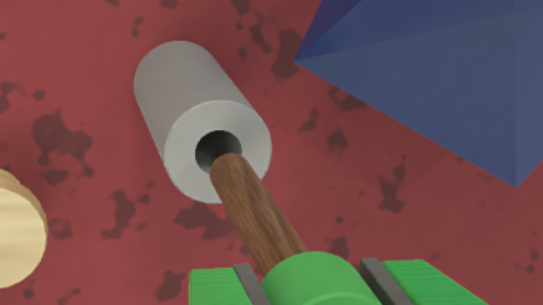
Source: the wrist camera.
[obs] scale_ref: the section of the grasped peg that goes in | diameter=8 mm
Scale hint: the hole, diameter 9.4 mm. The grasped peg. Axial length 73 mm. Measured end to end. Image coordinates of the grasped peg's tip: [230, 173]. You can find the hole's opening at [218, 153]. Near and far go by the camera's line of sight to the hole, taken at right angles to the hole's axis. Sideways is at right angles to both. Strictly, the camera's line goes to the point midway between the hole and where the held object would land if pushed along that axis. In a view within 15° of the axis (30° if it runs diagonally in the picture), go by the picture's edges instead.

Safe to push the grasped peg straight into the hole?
Yes. It's lined up and straight, so guide it straight in.

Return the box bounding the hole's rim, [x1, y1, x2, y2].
[194, 130, 241, 175]

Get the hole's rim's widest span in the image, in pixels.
48 px

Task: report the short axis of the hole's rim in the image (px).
45 px

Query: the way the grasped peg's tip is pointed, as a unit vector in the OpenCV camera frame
[-0.06, -0.30, 0.95]

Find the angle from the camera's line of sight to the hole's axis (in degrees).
20°

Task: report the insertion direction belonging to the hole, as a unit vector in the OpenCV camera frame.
[-0.06, -0.30, 0.95]

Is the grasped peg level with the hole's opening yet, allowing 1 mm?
no

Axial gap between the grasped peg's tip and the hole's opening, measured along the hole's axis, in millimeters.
12 mm

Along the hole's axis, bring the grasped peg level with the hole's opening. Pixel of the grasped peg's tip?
[219, 154]

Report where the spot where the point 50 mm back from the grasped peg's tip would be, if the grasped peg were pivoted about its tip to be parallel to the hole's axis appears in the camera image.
[292, 278]
